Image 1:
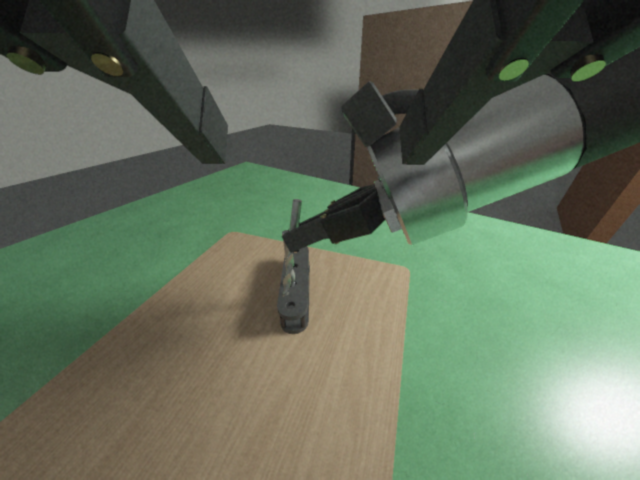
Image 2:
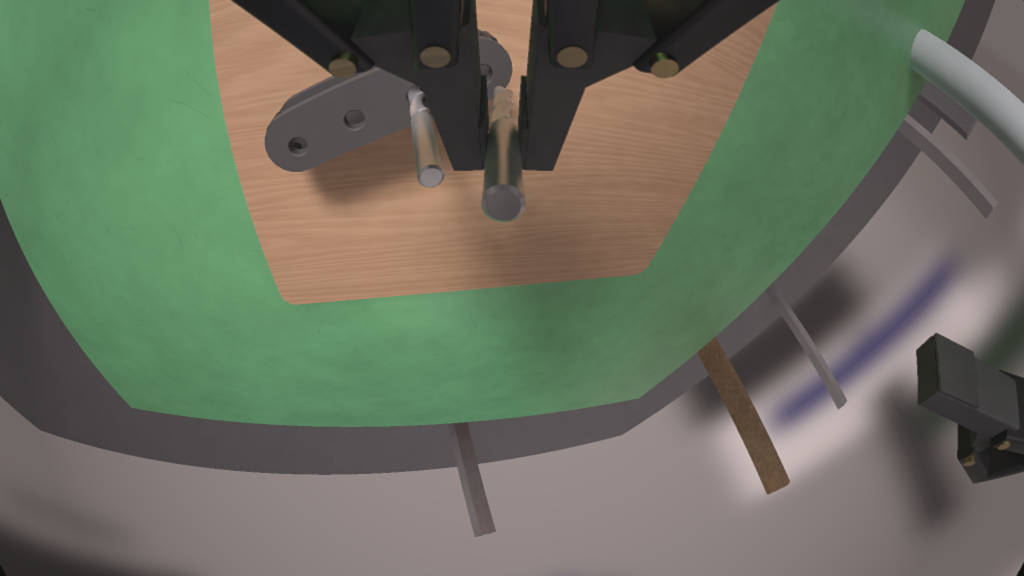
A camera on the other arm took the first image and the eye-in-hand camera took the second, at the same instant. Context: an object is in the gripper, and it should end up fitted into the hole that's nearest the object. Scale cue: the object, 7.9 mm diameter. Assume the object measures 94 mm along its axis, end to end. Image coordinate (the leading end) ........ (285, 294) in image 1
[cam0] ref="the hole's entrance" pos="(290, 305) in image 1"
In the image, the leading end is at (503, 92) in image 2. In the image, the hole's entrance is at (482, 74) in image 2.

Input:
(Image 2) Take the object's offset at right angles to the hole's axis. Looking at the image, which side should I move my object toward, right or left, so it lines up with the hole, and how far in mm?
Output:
Left, 4.4 mm

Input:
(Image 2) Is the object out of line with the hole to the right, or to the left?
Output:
right

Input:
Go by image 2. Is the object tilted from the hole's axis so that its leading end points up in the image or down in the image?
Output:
Down

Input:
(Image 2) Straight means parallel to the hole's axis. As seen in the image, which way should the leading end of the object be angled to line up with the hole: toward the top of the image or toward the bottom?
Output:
top

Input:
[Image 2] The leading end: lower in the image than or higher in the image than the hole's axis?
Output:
Lower

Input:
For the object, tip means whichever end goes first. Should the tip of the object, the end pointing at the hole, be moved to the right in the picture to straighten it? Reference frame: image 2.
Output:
No

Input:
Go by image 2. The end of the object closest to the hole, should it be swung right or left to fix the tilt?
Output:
It should be swung left.
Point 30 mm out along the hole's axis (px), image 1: (287, 284)
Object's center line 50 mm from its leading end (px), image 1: (291, 248)
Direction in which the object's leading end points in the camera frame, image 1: [-0.16, 0.91, 0.38]
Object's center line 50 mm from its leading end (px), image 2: (503, 128)
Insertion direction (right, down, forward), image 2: [-0.27, -0.74, 0.61]
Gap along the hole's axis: 20.3 mm
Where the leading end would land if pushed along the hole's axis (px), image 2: (492, 77)
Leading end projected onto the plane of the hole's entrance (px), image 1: (287, 308)
